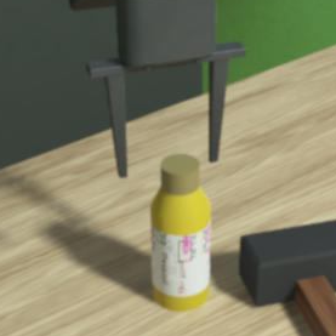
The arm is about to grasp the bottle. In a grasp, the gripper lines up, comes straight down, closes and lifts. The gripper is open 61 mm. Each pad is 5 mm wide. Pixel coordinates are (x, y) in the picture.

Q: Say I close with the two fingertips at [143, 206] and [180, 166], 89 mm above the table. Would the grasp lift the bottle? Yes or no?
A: No
